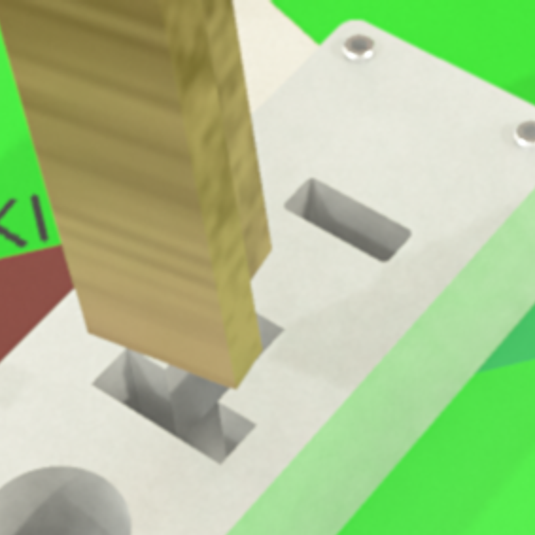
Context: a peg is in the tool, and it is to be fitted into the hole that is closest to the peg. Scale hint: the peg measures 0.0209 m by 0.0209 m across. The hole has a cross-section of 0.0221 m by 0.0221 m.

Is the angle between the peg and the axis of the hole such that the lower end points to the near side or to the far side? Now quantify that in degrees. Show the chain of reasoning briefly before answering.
If it were straight, the peg would be seen about 38° from end-on
It's seen about 40° from end-on
Its tail end leans 40 - 38 = 2° to the far side, so its lower end points to the near side
Answer: 2° to the near side
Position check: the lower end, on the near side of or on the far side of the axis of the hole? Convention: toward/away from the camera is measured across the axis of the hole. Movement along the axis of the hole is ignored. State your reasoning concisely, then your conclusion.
Lower end at [204, 303], hole at [207, 367]
Gap along the axis ≈ 20.1 mm
Pushed straight in, it lands at [218, 397]
Its miss has a component of 30.7 px to the near side
Scale that way ≈ 6.14 px/mm
Offset = 30.7 / 6.14 = 5.0 mm
Answer: Near side
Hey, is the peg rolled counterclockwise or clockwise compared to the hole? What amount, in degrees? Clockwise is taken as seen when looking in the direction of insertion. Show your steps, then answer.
Across its lower end, its midline runs from [137, 278] to [273, 328]
Matched to the hole, that would run from [144, 269] to [266, 337]
So it's rolled about 9° counterclockwise
Answer: 9° counterclockwise
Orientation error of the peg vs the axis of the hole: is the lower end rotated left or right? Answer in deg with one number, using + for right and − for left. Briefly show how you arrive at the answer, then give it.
Lower end at [204, 303]
30 mm back along its center line: [169, 132]
If it were straight, that would be at [180, 135]
The difference has a component of 10.8 px left
At about 9.06 px/mm, that's 10.8 / 9.06 = 1.2 mm
Its tail end leans asin(1.2 / 30) = 2° that way, so its lower end points right
Answer: 2
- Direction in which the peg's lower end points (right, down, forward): [0.09, 0.57, 0.82]
